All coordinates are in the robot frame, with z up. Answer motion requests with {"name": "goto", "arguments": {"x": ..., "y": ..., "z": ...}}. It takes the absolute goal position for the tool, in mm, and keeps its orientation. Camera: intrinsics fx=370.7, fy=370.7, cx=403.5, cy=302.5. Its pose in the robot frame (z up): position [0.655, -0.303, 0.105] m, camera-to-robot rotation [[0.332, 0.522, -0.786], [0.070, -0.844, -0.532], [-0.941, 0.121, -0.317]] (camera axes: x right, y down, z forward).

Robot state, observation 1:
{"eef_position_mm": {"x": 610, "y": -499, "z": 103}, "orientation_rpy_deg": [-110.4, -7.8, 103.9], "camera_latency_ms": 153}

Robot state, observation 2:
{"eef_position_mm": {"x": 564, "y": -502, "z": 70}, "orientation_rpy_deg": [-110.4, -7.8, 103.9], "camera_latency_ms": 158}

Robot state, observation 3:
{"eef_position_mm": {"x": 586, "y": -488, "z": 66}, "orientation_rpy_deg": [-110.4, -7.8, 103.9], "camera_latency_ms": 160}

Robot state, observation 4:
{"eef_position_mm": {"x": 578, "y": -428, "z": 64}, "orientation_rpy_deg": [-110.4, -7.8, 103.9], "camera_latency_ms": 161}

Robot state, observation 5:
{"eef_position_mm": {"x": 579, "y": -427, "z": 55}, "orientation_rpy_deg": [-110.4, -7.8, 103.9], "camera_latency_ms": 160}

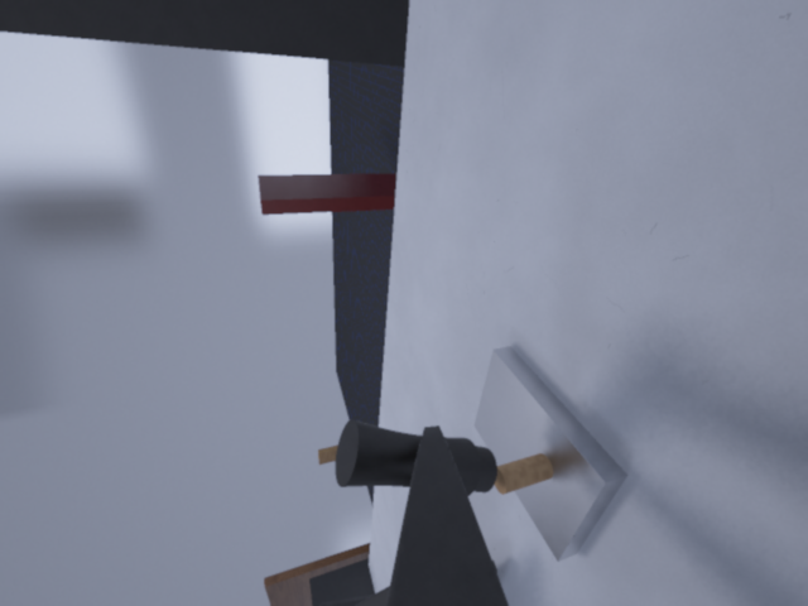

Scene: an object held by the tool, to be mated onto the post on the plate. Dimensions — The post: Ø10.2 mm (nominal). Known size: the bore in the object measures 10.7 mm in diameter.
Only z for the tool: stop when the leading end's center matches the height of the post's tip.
{"name": "goto", "arguments": {"x": 579, "y": -427, "z": 51}}
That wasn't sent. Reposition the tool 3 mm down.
{"name": "goto", "arguments": {"x": 579, "y": -427, "z": 52}}
